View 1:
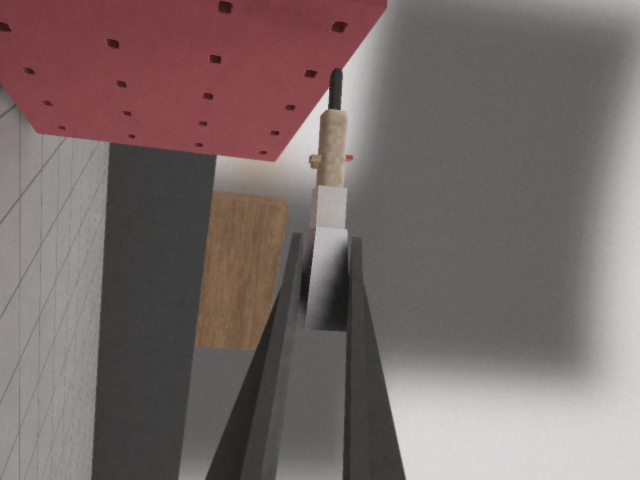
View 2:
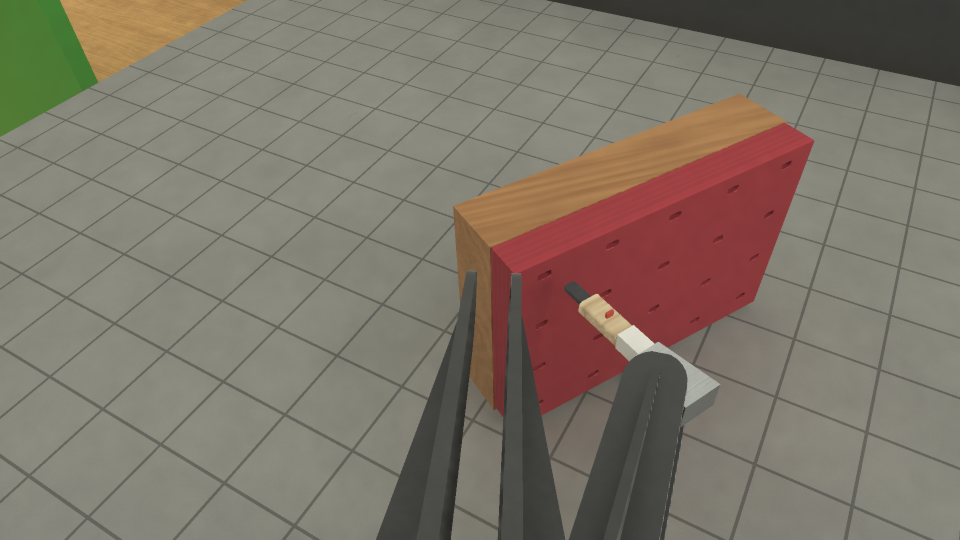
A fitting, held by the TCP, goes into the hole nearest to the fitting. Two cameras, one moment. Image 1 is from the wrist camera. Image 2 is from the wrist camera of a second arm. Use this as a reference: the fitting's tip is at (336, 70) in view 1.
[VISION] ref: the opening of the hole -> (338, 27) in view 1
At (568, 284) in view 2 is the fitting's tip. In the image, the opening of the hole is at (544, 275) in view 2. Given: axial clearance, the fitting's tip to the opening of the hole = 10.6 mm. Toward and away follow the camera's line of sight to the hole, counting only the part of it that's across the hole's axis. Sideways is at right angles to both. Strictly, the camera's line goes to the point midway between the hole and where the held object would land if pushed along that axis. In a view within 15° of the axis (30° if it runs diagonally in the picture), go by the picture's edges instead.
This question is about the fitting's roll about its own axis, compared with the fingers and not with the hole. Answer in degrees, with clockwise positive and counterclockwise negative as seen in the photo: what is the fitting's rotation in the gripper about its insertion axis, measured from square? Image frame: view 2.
+14°
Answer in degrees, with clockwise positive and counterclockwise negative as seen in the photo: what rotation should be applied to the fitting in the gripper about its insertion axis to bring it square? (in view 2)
-14°
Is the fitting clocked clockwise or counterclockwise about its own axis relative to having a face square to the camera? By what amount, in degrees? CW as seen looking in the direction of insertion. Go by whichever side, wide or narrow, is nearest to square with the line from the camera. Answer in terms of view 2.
Unclear from this view: somewhere between 53° clockwise and 23° clockwise. I'd look again from closer, or from another side.
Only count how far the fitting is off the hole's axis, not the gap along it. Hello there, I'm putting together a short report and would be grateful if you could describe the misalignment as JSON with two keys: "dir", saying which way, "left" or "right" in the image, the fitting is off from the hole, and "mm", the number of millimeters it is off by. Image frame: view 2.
{"dir": "right", "mm": 4.6}
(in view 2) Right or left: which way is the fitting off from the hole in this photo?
It's off to the right.
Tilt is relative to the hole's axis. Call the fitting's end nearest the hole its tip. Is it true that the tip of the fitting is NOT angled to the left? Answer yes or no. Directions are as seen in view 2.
no
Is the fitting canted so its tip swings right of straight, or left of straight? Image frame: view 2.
Left
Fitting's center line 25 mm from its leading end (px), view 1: (331, 158)
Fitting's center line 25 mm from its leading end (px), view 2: (609, 322)
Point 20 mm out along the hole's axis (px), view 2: (573, 306)
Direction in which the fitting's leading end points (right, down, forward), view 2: [-0.55, -0.57, 0.61]
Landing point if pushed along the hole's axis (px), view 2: (553, 269)
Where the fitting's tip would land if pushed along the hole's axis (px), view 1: (339, 35)
